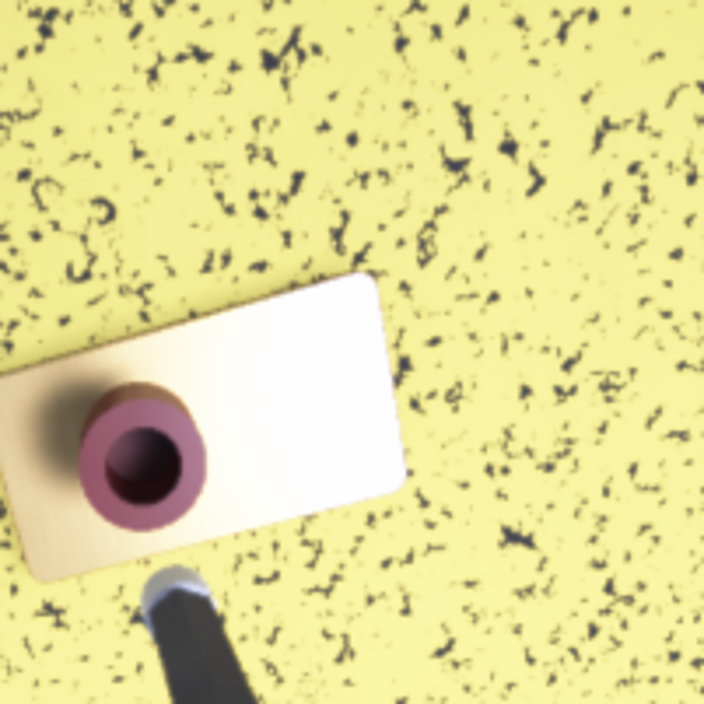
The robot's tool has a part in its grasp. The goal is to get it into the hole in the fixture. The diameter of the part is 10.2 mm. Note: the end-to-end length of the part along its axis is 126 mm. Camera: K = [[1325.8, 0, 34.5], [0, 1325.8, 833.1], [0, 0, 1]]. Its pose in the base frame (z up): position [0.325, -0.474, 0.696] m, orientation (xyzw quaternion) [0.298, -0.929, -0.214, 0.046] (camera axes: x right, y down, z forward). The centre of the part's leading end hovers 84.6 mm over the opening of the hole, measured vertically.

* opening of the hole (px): (143, 467)
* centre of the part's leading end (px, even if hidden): (174, 597)
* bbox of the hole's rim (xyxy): [104, 427, 182, 506]
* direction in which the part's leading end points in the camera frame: [0.00, -0.43, 0.91]
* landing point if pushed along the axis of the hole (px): (152, 488)
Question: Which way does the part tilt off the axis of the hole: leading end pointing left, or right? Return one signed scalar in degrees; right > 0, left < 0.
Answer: -2
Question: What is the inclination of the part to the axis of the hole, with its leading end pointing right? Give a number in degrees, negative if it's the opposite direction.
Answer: -2
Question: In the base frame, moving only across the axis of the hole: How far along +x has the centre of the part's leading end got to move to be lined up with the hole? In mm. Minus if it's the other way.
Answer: 4.1
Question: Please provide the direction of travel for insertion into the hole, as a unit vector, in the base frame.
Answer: [0.00, 0.00, -1.00]
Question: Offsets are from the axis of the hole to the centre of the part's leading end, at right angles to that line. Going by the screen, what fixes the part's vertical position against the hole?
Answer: Bring it higher
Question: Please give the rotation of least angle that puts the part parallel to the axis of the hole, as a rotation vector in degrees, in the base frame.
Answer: [-1, 2, 0]
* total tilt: 2°
